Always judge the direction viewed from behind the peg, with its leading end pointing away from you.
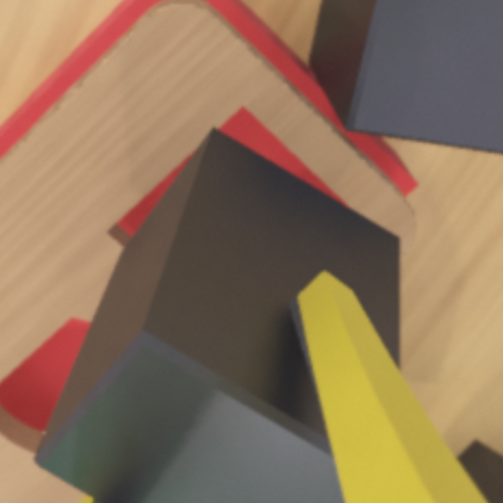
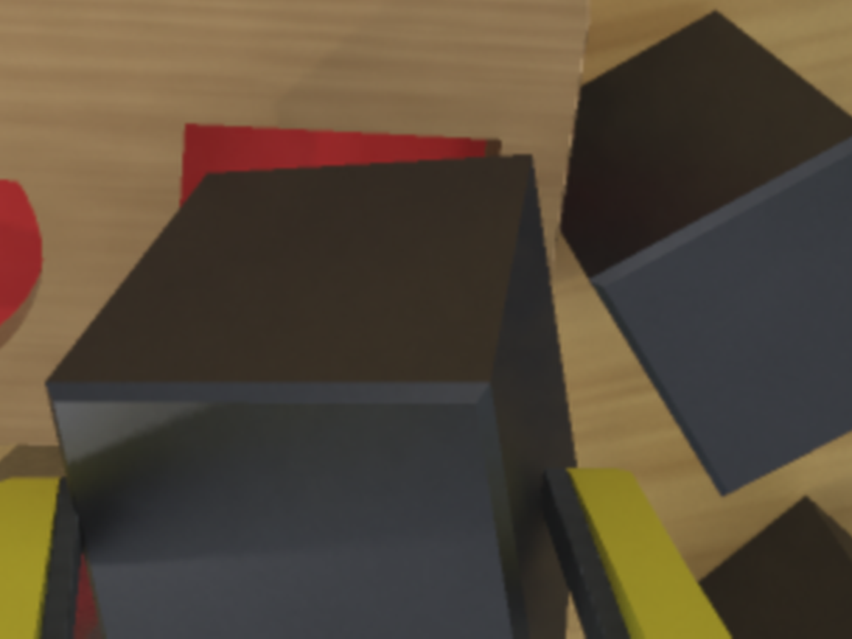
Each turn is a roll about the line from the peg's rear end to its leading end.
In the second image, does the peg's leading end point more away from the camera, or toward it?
Away
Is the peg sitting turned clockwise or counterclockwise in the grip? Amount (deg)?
Counterclockwise, 10.3°
